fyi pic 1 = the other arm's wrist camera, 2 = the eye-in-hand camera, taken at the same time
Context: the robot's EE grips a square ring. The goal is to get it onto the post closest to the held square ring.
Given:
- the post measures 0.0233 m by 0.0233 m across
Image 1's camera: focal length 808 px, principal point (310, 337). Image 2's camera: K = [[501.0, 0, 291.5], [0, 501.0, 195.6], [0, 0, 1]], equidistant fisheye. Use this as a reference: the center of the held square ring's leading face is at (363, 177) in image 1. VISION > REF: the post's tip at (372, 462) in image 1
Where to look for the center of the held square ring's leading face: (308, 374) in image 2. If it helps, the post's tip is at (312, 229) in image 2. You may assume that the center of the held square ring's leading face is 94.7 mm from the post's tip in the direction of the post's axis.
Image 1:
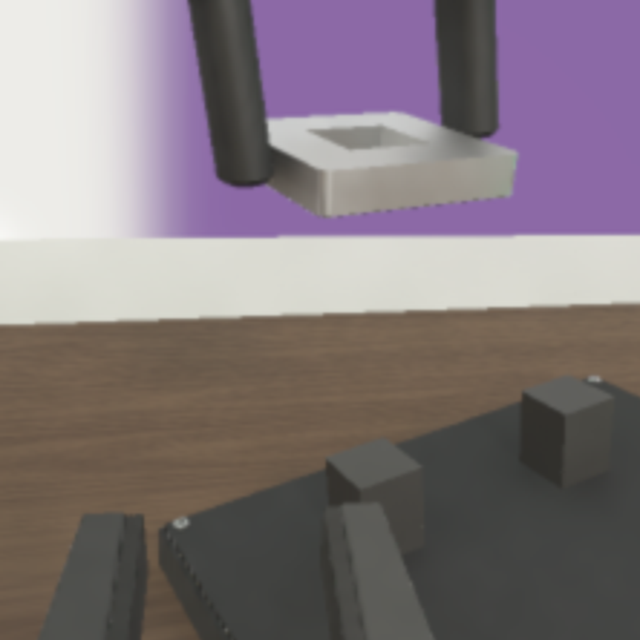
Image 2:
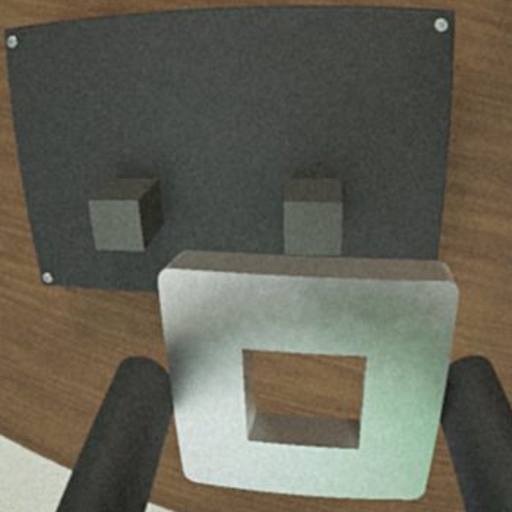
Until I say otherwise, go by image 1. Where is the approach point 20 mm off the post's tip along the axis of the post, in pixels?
(369, 408)
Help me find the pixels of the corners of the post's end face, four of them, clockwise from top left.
(324, 457), (383, 437), (422, 467), (360, 489)
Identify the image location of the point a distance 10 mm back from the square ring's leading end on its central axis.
(366, 141)
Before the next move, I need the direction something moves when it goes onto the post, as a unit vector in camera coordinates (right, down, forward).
[0.08, 0.92, 0.39]
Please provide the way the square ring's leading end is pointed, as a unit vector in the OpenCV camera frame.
[-0.04, 0.90, 0.44]
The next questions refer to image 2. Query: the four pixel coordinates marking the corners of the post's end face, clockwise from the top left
(283, 201), (342, 202), (340, 255), (284, 254)
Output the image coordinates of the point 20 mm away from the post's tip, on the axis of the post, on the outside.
(312, 250)
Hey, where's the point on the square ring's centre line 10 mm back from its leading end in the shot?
(303, 399)
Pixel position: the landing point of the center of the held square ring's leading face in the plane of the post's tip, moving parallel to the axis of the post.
(312, 220)
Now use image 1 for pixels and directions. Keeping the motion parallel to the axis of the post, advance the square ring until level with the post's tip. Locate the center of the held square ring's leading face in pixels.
(379, 467)
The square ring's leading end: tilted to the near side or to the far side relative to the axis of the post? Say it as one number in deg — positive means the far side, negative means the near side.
+3
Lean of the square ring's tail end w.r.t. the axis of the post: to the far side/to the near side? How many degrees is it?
3° to the near side
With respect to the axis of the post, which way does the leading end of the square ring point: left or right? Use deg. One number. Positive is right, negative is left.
-7
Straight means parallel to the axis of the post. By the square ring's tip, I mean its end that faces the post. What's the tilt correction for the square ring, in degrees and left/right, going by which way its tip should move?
7° right
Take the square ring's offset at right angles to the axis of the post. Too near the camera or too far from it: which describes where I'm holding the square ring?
Too near the camera.
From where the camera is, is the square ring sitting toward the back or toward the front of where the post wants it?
front
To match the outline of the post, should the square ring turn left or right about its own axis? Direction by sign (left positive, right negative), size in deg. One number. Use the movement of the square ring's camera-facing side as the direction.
0
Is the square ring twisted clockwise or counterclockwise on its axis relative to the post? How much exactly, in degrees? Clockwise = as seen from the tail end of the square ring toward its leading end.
0°
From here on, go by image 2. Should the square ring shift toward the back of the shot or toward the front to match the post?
Toward the back
